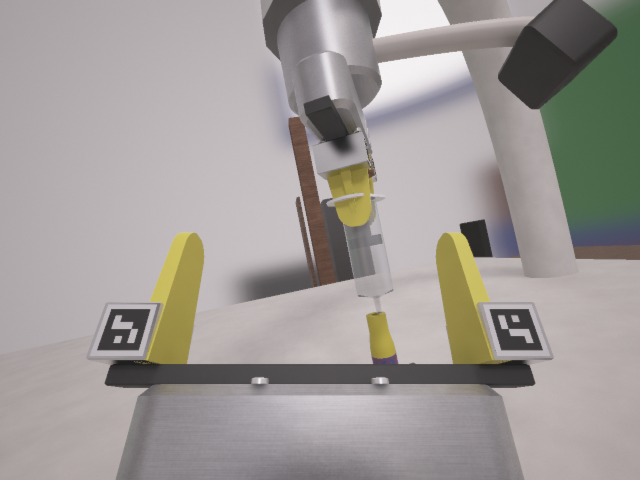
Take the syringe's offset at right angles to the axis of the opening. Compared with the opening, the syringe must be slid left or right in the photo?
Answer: Left
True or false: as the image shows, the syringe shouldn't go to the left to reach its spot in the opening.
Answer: False
